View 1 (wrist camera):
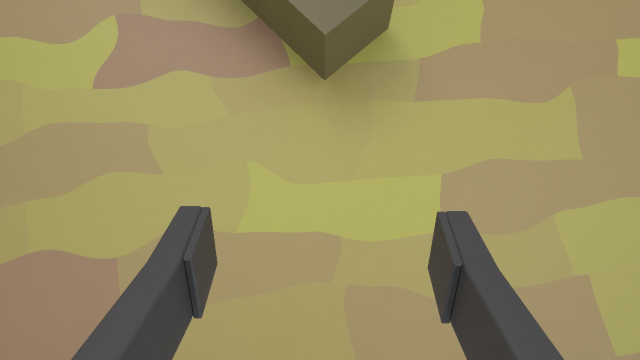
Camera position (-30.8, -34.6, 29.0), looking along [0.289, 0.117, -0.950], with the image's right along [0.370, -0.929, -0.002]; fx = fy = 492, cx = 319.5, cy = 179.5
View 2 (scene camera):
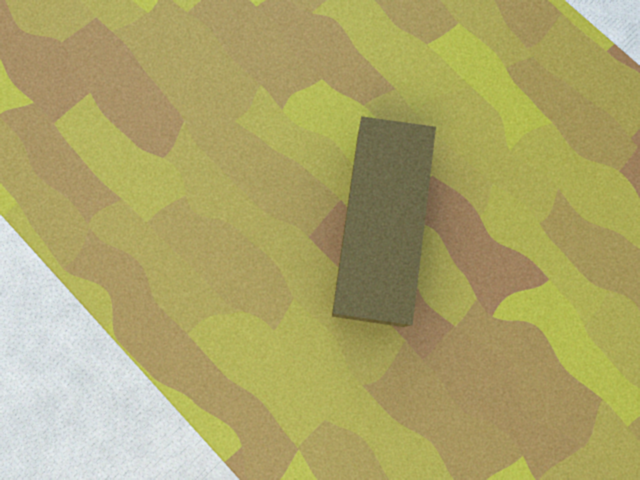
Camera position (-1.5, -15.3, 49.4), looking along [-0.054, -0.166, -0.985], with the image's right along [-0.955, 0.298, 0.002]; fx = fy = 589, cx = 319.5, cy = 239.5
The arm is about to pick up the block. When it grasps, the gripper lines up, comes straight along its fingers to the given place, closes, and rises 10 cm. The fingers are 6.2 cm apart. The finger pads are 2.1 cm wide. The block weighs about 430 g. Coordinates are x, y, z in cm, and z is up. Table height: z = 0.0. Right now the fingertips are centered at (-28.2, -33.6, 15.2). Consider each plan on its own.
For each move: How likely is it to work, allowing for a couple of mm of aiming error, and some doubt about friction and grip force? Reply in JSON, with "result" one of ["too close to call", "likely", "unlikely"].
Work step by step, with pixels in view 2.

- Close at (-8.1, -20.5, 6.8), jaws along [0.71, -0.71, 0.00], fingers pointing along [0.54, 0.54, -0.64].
Open fingertips: (346, 228) and (422, 267)
Their height above the table: 6.8 cm
Way in: clear.
Between the pads: nothing. They close 1.2 cm to the side of it.
Answer: {"result": "unlikely"}

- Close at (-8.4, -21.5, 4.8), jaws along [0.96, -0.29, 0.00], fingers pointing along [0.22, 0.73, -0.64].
Open fingertips: (340, 239) and (420, 238)
Their height above the table: 4.8 cm
Way in: a finger hits the block at (425, 213).
Answer: {"result": "unlikely"}
